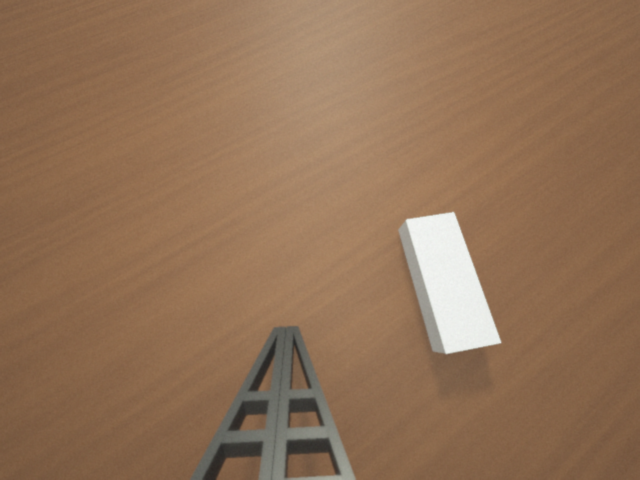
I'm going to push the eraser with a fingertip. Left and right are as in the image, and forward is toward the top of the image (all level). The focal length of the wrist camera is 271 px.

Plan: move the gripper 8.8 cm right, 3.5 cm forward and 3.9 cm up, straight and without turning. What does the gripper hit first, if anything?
Nothing

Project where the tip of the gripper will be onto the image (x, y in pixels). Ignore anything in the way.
(594, 200)

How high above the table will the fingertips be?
4.3 cm
